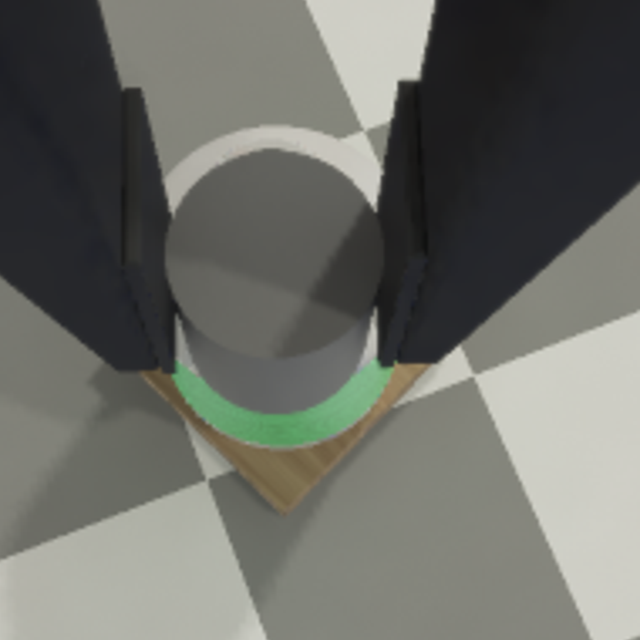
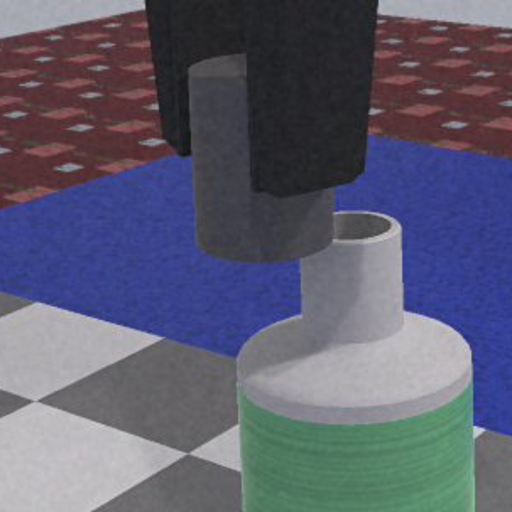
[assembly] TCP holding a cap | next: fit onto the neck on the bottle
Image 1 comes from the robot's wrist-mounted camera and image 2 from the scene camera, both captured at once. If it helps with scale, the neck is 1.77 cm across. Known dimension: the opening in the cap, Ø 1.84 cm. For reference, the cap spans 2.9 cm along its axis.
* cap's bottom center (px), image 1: [276, 324]
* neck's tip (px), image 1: [270, 200]
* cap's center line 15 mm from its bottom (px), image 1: [275, 290]
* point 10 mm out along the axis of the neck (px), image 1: [267, 171]
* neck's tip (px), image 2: [349, 226]
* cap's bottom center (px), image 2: [265, 239]
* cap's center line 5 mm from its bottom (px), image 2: [264, 210]
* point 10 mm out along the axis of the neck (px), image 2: [347, 170]
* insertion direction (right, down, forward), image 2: [0.03, 0.98, 0.17]
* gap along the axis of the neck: 1.5 mm
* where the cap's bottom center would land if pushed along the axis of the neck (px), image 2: [265, 247]
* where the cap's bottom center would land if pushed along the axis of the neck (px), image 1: [276, 328]
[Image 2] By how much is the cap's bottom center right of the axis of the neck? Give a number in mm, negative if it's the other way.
-14.4
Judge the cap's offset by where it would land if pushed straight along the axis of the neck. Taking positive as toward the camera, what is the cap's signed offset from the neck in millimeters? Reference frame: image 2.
+9.4 mm
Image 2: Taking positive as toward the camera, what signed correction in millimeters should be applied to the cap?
-9.4 mm
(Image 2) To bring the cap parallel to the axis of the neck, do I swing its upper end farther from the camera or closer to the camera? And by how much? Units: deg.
1 degree farther
